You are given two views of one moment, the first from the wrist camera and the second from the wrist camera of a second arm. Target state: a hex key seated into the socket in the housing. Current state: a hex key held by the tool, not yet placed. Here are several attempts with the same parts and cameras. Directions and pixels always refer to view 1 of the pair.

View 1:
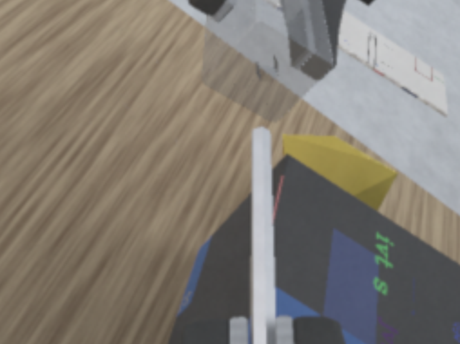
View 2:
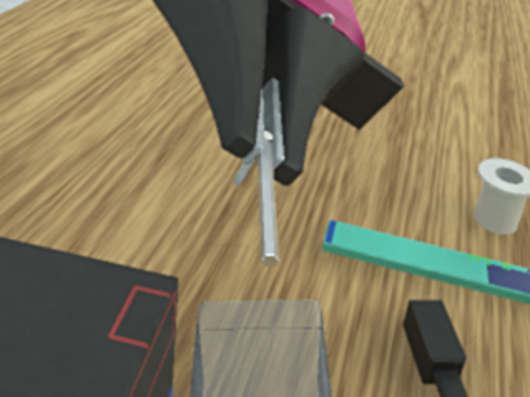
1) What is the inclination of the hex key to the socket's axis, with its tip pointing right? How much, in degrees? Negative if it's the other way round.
1
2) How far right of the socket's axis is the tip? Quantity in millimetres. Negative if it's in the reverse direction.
-1.5
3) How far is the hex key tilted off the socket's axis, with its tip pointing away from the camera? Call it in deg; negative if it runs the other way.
-2
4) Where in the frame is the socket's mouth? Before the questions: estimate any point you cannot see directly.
(267, 74)

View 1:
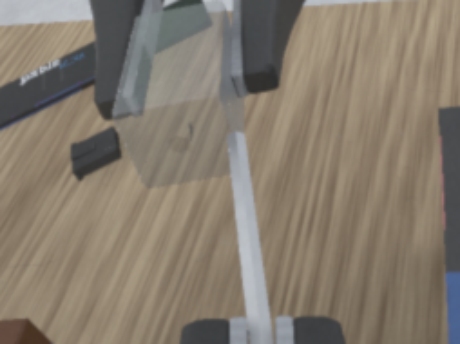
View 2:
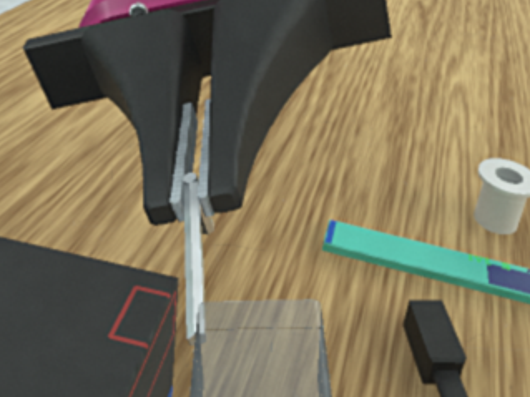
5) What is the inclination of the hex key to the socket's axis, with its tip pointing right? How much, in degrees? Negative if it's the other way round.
-6
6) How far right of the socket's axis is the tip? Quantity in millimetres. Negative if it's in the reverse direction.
8.6
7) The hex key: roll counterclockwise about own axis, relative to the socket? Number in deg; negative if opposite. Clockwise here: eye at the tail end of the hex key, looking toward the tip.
-12
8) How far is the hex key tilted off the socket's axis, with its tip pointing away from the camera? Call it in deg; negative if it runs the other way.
1
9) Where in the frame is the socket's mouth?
(179, 144)

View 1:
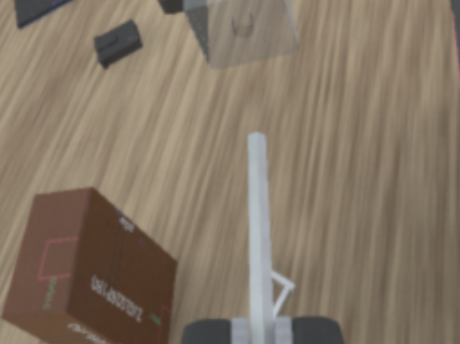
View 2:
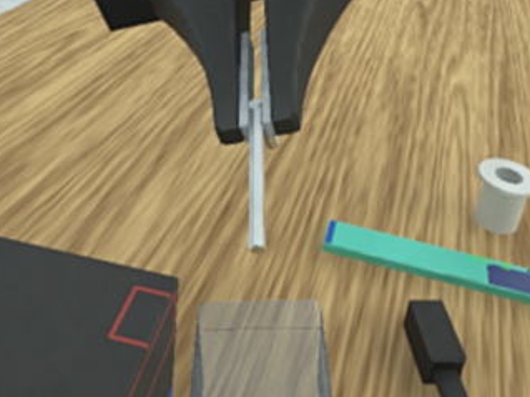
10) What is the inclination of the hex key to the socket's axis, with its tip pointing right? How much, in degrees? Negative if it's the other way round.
2
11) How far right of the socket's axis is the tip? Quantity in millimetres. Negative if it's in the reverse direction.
0.8
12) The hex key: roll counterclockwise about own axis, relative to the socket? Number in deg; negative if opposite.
-18
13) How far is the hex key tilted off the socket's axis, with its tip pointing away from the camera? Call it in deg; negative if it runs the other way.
10
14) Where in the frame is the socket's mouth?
(243, 31)

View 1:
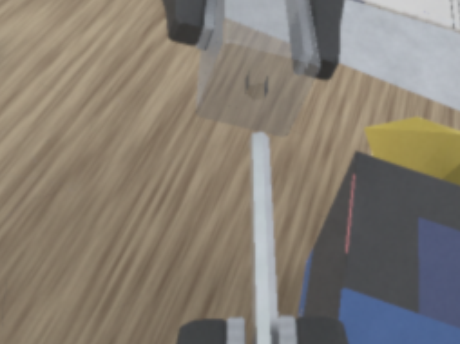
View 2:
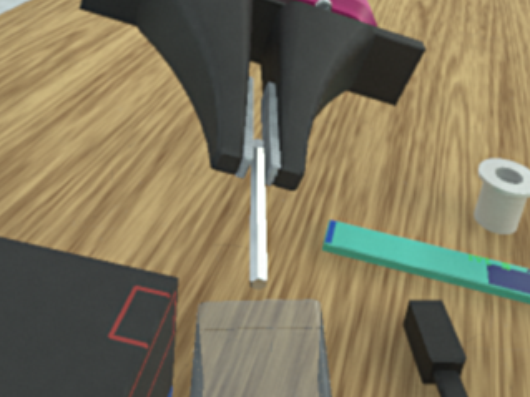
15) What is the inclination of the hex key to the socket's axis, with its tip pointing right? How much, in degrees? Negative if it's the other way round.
0
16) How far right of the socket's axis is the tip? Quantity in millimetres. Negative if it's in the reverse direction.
0.0
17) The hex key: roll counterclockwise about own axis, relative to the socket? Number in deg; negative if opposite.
0
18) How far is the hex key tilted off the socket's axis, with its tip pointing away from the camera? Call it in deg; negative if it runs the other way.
0
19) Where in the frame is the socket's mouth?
(257, 91)
